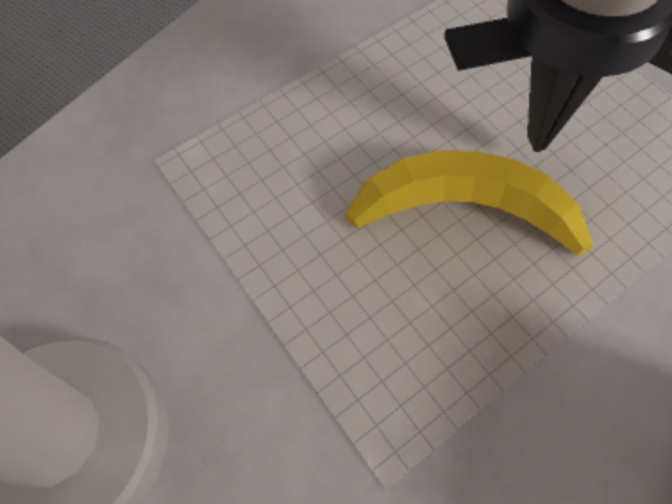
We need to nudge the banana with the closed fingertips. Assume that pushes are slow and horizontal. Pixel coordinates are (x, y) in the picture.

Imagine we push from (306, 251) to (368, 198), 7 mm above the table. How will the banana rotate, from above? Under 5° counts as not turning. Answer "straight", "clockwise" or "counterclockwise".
clockwise
